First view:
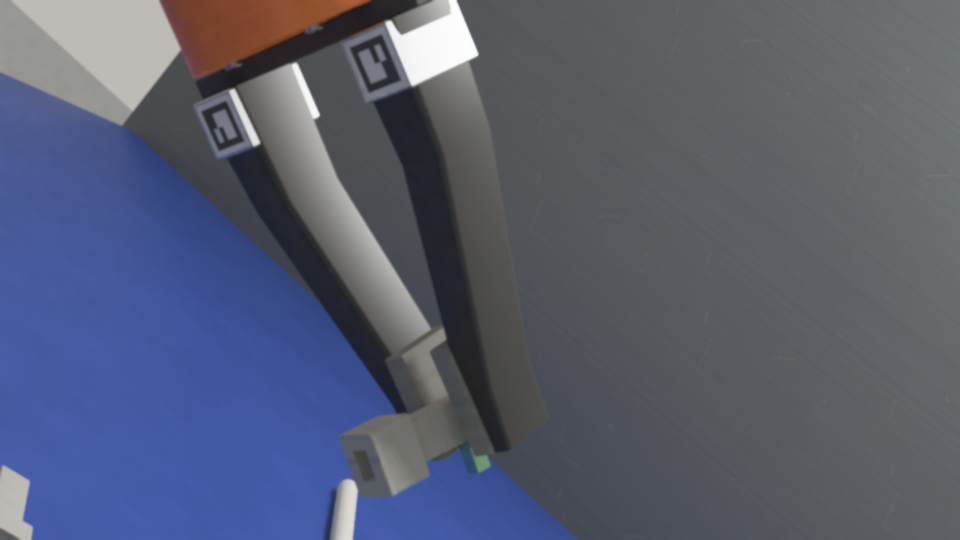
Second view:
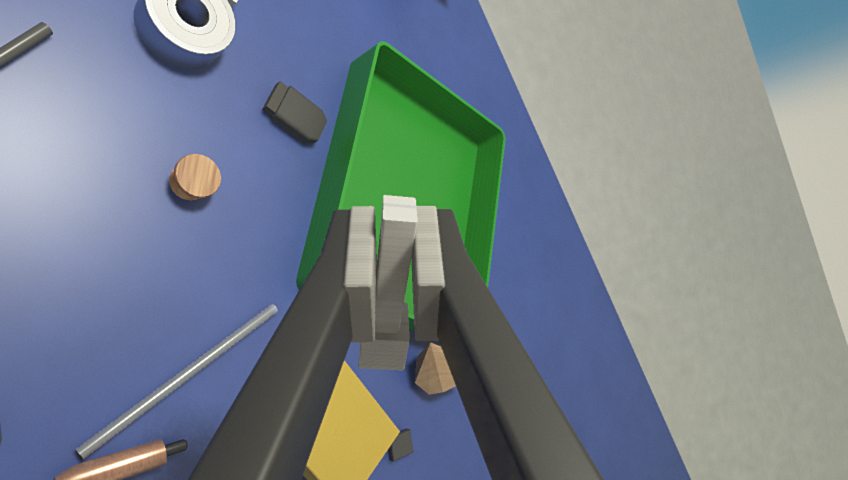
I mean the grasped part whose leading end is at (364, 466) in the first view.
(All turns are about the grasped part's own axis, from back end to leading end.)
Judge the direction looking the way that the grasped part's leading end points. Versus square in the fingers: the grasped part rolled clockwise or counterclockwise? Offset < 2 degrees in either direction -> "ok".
ok
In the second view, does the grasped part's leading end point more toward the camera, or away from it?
away
